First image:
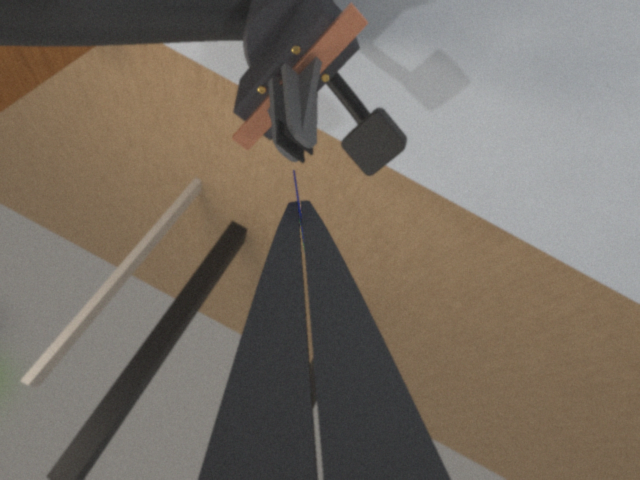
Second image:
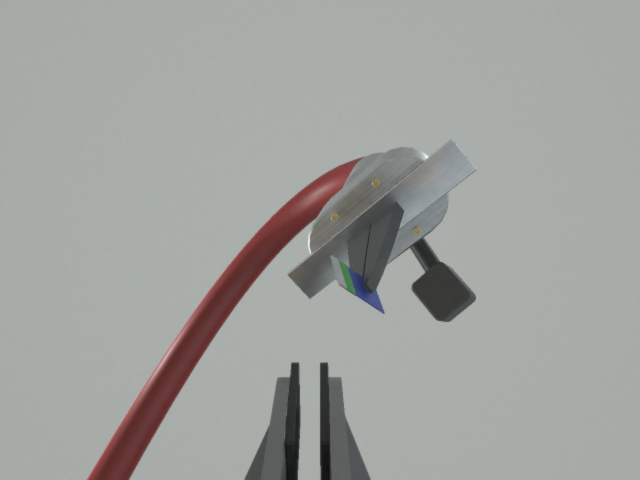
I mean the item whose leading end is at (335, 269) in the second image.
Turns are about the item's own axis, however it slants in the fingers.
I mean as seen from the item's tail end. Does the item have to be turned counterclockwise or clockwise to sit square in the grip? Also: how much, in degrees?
clockwise, 3°

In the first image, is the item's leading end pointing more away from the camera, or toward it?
away
